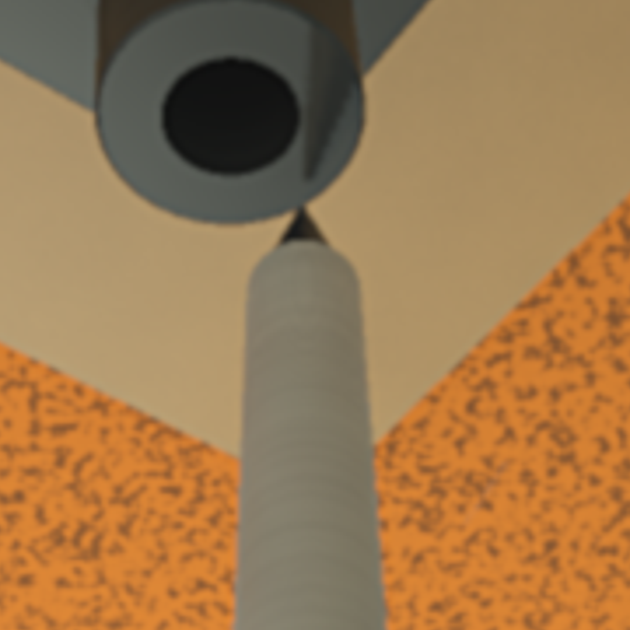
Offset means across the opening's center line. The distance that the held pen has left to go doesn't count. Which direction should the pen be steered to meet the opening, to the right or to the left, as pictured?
It should be steered to the left.
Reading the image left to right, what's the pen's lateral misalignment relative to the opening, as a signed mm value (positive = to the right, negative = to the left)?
+5.6 mm
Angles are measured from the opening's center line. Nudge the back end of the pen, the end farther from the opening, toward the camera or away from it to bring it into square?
Away from it
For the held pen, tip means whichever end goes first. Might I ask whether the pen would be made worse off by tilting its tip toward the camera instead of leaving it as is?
No
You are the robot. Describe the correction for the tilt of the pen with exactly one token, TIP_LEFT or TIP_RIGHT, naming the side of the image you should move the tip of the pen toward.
TIP_LEFT
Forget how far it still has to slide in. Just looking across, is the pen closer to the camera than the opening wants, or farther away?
farther away
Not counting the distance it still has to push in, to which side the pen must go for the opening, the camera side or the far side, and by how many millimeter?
To the camera side, 8.7 mm.
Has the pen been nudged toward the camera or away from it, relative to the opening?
Away from it
